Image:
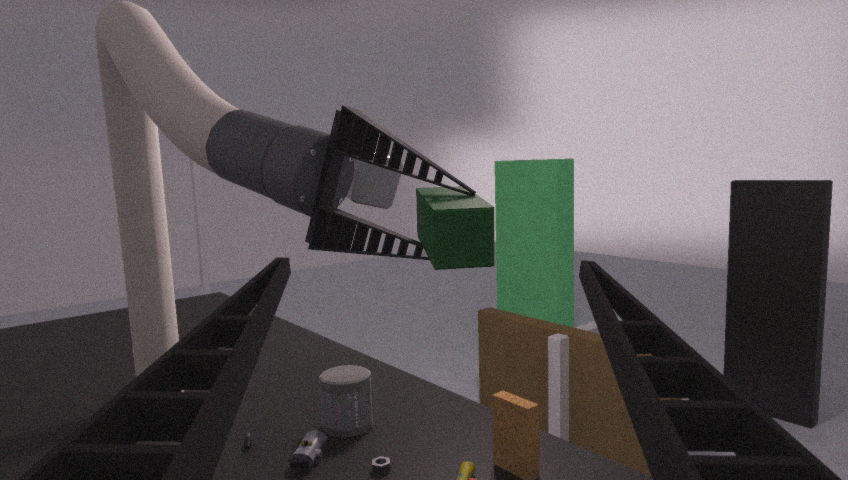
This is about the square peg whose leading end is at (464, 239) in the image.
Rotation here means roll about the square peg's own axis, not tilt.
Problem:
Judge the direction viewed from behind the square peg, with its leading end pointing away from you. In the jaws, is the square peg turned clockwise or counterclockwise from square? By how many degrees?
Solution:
Clockwise, 17°
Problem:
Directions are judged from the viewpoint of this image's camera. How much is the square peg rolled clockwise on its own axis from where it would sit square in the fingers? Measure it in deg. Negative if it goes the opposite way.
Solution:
-17
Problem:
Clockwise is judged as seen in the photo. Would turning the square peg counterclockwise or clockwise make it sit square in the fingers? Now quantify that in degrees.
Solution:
Clockwise, 17°
